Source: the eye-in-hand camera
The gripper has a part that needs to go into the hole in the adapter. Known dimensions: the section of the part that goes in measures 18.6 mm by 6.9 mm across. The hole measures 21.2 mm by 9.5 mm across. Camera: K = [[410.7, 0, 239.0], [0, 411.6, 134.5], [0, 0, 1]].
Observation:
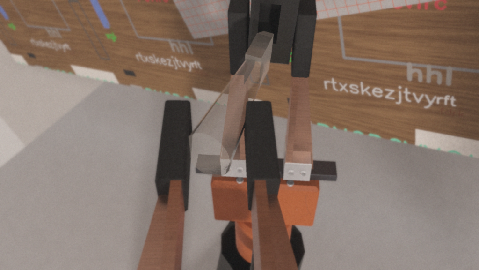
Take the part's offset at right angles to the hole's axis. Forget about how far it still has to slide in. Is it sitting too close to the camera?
No

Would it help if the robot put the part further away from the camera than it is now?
No

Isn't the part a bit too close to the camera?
No

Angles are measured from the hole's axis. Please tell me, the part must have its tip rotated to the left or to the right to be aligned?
To the left.

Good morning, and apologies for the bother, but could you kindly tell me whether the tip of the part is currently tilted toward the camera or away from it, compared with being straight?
Toward

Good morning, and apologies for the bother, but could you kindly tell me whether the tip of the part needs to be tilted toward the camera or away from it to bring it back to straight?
Away
